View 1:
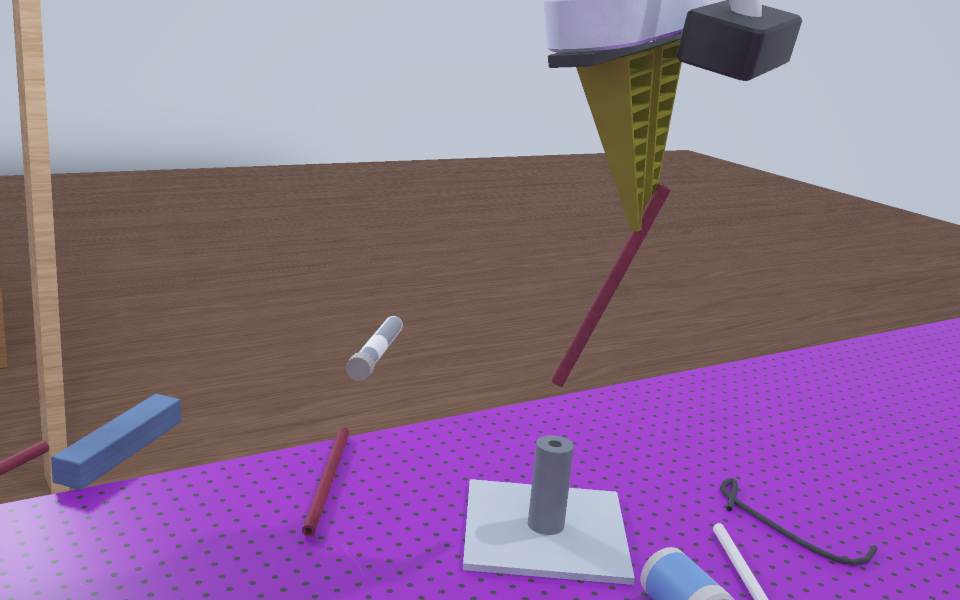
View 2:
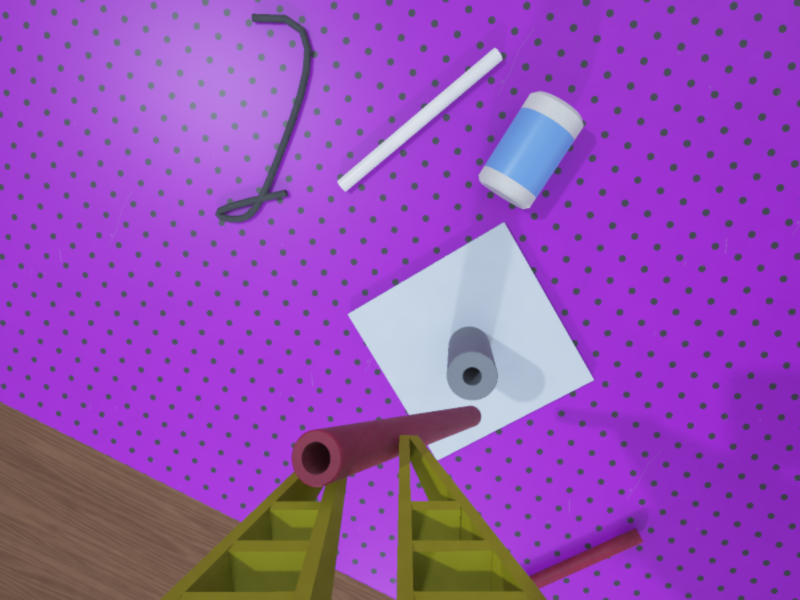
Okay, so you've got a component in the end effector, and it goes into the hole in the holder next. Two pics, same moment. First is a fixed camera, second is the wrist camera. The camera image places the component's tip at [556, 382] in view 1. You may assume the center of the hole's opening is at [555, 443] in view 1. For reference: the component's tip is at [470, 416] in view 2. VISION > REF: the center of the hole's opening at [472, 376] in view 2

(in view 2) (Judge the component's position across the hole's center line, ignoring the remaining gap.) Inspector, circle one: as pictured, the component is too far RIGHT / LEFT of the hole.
Left

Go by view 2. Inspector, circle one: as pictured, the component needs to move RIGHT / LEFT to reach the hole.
Right

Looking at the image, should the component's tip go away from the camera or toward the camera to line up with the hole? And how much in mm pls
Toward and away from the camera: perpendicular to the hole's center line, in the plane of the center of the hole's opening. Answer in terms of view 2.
Toward, 3.8 mm

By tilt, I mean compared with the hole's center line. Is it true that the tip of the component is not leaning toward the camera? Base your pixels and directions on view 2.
Yes

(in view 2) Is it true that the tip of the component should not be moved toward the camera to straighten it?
No

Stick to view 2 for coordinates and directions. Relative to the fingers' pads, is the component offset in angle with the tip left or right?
Right
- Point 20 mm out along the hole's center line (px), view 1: [558, 412]
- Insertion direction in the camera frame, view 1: [-0.08, 0.94, 0.32]
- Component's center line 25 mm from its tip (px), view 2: [457, 419]
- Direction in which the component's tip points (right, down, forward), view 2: [0.29, 0.15, 0.94]
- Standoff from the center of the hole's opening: 36.4 mm
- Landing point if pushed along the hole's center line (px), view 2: [468, 385]
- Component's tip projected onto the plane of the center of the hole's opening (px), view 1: [550, 440]
